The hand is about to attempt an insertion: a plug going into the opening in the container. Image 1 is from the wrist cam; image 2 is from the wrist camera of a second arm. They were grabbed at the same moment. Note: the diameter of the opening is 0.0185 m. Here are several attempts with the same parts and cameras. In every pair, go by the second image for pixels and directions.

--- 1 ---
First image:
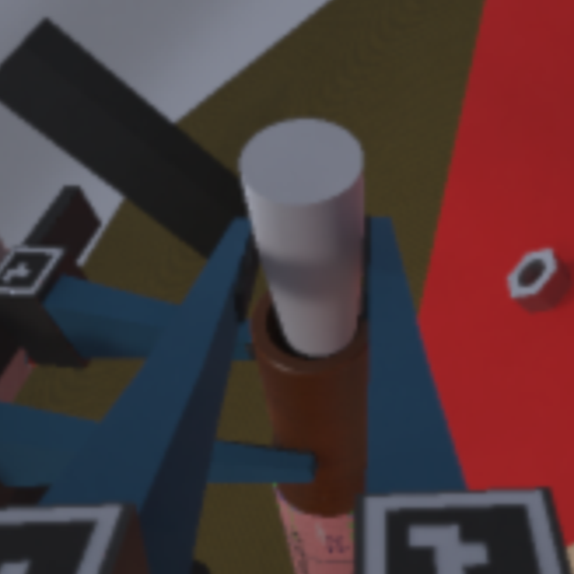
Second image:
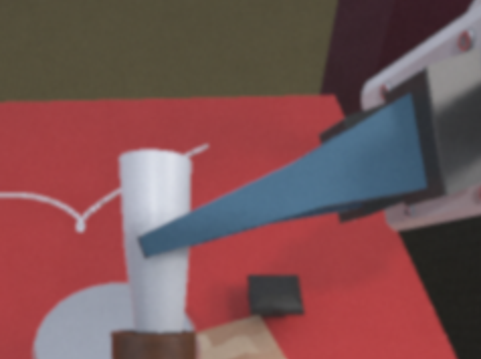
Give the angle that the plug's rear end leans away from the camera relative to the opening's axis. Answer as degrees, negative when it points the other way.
0

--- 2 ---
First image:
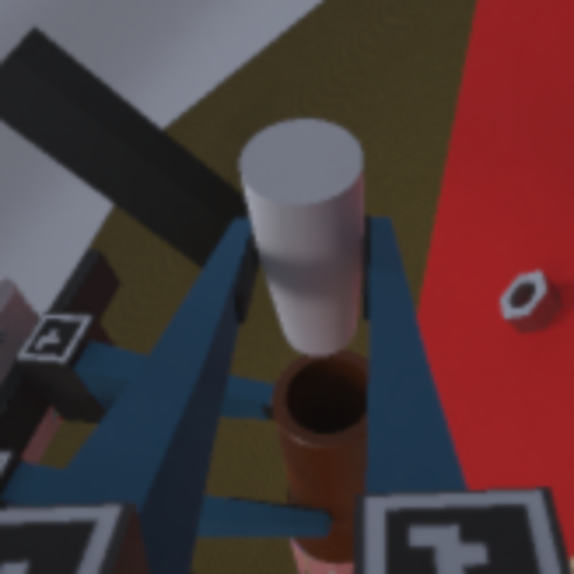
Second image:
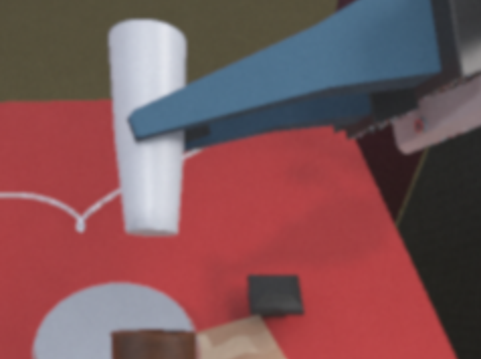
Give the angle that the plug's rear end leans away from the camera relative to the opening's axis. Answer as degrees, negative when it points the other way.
0

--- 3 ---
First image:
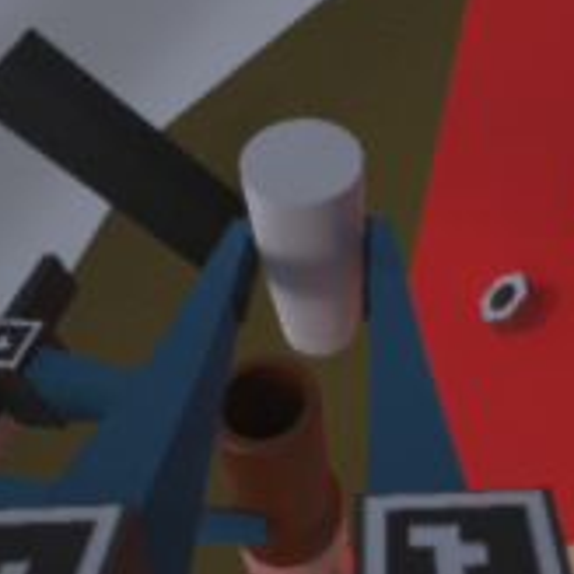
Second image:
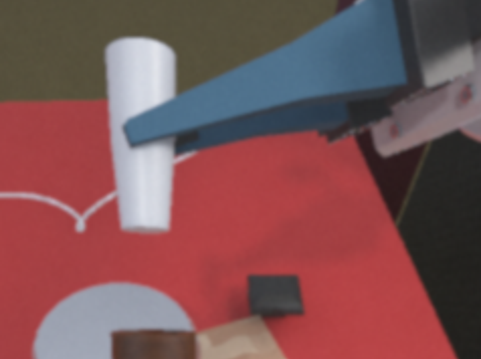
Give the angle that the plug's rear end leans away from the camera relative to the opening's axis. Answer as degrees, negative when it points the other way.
0

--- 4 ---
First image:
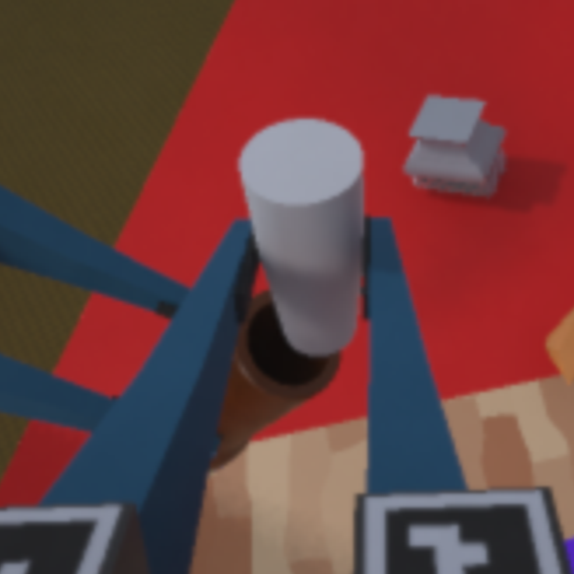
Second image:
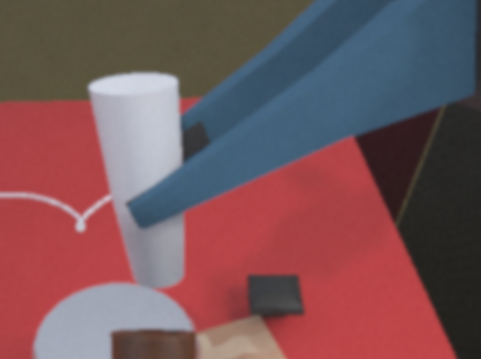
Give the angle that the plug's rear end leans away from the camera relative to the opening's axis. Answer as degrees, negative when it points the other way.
-31
